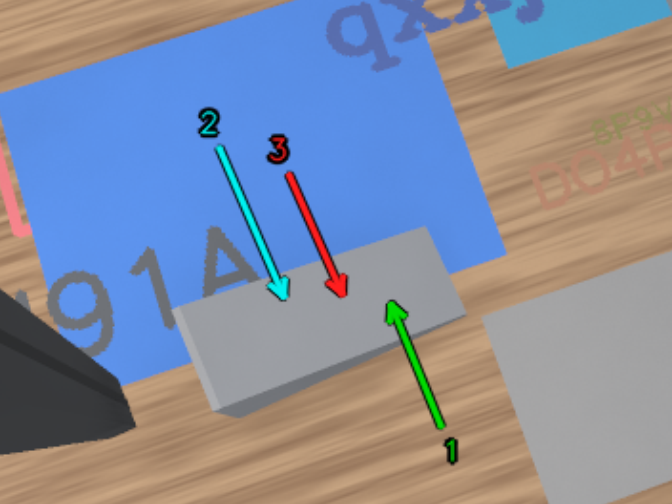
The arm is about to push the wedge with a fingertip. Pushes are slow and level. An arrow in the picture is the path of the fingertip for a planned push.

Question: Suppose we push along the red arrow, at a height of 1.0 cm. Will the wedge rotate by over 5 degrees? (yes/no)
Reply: yes
